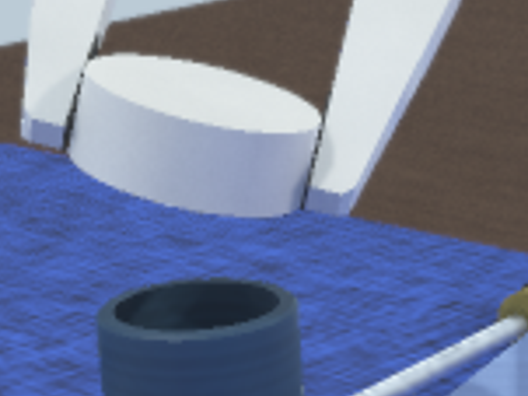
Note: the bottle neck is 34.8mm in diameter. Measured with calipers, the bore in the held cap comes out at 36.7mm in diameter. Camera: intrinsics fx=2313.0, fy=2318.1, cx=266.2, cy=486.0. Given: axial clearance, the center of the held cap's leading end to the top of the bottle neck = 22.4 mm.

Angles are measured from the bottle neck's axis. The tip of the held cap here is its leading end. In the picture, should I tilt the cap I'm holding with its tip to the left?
No

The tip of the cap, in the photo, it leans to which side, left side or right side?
left

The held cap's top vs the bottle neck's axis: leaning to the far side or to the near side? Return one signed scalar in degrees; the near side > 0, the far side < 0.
3

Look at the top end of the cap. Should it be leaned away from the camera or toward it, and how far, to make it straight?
Away from the camera, 3 degrees

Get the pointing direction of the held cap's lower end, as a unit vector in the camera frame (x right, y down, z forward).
[-0.22, 0.90, 0.38]

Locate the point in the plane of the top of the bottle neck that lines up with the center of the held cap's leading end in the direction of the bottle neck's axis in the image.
[195, 305]

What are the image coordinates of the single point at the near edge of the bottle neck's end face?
[198, 334]

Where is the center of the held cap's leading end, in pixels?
[185, 176]

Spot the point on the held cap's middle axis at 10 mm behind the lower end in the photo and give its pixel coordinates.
[198, 119]
